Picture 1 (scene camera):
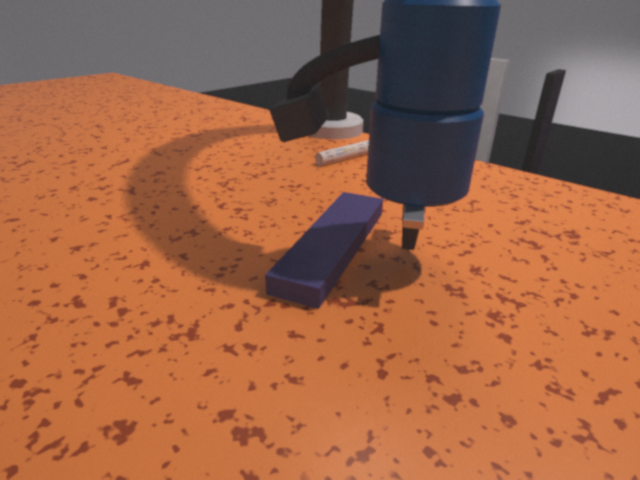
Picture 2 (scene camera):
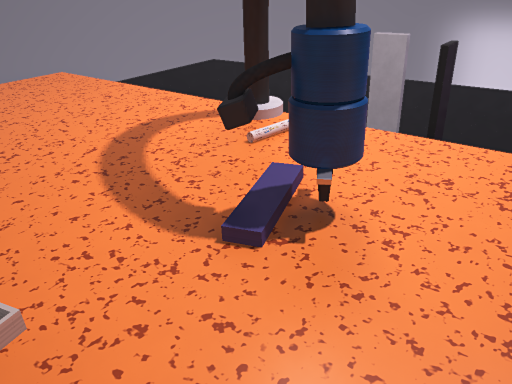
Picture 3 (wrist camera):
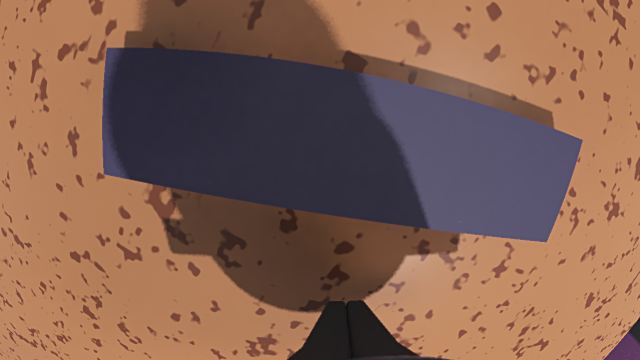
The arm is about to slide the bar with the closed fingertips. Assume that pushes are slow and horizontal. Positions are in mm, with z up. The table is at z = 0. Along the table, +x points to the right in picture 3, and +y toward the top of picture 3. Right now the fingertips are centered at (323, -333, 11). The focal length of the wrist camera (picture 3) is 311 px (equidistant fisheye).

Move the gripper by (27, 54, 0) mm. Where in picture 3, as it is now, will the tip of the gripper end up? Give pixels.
(441, 164)

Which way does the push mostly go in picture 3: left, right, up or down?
up

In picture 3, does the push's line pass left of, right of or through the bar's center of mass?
Right of it

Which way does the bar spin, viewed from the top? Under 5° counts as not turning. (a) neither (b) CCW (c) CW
b

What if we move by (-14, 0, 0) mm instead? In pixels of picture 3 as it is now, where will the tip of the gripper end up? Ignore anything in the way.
(304, 310)

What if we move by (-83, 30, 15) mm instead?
(91, 251)
